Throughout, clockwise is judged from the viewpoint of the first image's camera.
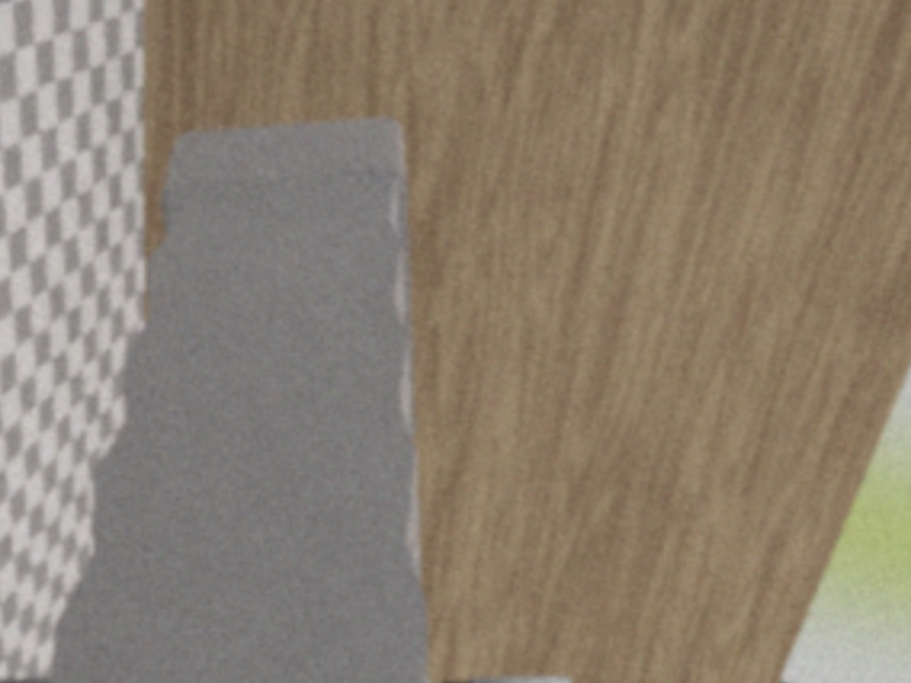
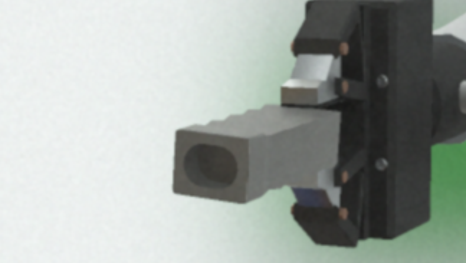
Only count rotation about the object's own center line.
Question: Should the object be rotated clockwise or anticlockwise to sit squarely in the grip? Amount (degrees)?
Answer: Clockwise, 4°
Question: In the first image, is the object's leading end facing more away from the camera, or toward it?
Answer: Away
